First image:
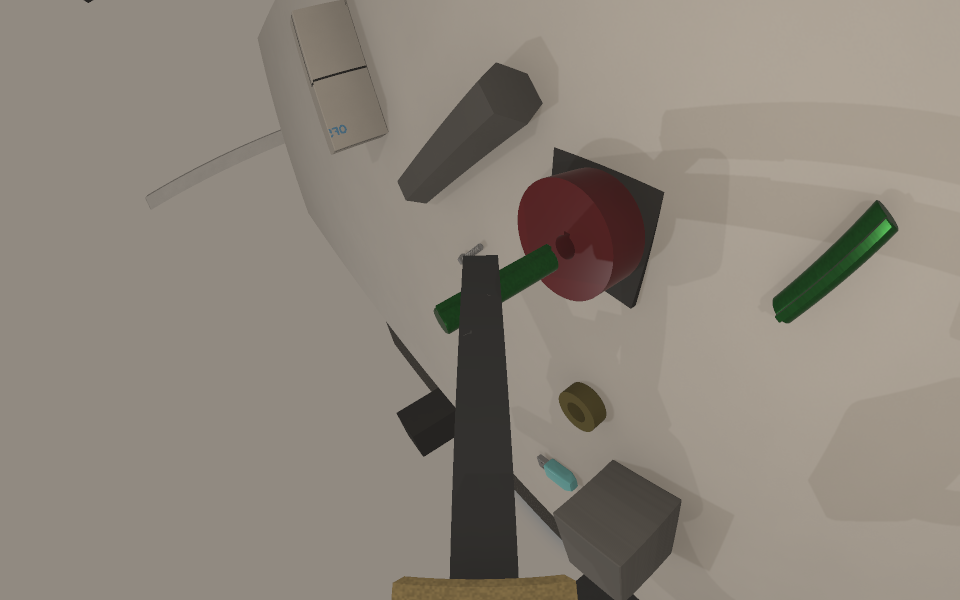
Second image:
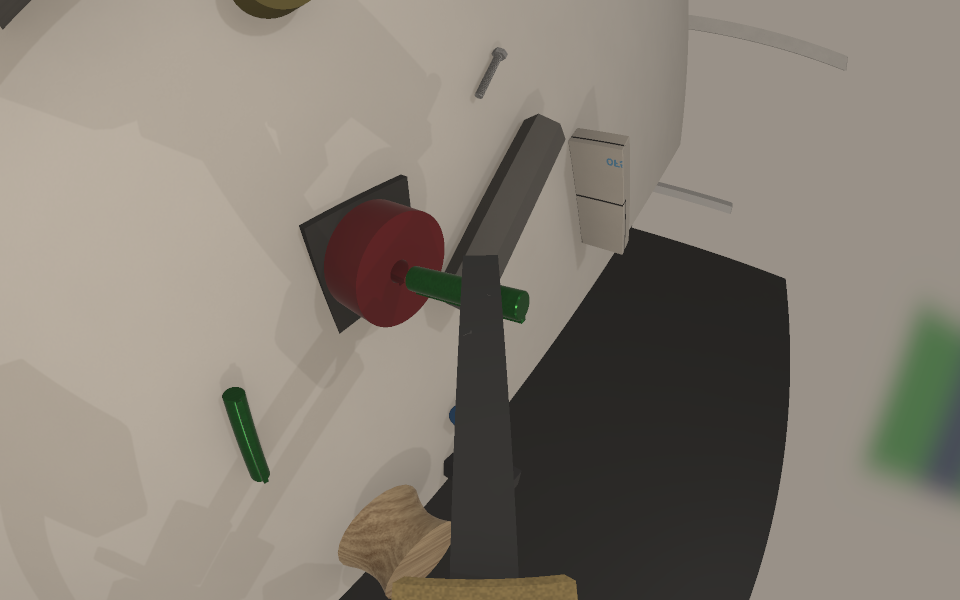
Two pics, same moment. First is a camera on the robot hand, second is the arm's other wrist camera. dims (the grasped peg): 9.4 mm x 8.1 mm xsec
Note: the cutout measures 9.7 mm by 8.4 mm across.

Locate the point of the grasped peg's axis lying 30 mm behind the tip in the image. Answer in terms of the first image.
[468, 306]

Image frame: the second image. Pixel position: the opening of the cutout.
[399, 271]

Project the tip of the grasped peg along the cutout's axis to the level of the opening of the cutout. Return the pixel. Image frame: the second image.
[397, 270]

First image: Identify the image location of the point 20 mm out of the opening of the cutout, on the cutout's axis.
[517, 269]

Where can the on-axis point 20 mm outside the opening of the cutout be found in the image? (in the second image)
[445, 293]

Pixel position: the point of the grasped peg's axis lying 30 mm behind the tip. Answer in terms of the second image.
[494, 298]

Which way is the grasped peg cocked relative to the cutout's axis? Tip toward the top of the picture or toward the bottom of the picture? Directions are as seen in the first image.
up

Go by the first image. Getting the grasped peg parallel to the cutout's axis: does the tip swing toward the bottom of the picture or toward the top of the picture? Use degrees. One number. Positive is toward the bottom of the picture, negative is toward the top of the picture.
+4

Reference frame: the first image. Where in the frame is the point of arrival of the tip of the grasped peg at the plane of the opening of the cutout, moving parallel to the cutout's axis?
[566, 250]

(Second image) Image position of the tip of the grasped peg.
[413, 278]

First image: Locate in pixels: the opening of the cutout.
[565, 247]

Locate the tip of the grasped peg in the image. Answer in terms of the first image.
[550, 258]

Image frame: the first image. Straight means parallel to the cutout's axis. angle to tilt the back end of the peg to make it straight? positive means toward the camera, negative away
+9°

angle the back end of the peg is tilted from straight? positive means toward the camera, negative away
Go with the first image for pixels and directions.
-9°

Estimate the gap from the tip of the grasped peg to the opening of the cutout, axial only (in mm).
7.5 mm
